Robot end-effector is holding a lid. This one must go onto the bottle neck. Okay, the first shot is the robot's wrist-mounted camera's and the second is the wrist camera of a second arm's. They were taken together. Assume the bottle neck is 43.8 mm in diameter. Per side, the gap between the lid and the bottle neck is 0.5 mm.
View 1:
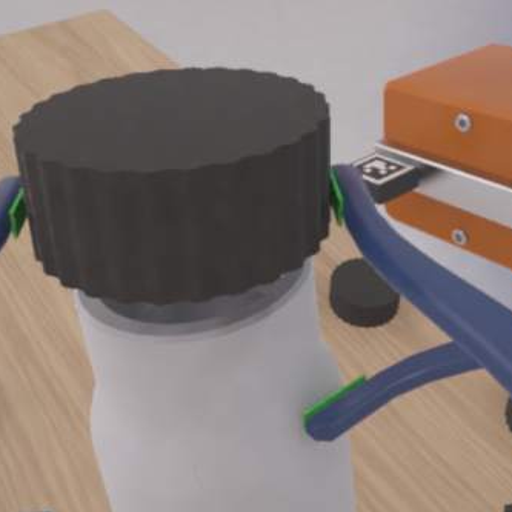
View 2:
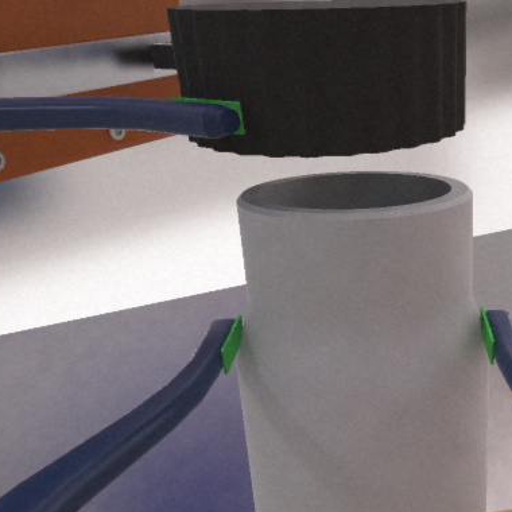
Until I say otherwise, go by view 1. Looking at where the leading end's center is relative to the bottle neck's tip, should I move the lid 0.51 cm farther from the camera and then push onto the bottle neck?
No. Tilt the lid's rear end 5° left and 2° closer to the camera, pivoting on its leading end. Then make that move, and push it straight on.
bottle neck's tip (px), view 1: [192, 262]
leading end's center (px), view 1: [183, 223]
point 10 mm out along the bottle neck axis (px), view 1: [183, 215]
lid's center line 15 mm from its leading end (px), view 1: [176, 141]
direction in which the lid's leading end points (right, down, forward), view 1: [0.05, 0.92, 0.39]
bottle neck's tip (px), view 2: [356, 188]
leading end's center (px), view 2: [329, 126]
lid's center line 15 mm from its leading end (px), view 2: [322, 38]
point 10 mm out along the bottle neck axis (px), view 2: [353, 133]
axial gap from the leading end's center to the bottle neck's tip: 1.11 cm
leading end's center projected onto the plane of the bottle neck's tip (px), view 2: [333, 187]
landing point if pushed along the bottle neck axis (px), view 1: [194, 277]

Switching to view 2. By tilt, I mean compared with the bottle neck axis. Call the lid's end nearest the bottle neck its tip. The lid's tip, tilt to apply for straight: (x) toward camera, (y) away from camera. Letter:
x

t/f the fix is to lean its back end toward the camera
false

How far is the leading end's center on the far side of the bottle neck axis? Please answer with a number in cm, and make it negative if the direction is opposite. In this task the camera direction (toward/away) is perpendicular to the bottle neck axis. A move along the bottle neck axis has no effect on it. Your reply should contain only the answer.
0.29

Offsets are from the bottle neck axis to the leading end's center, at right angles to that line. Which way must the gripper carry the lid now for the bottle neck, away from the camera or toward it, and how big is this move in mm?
Toward the camera, 2.9 mm.
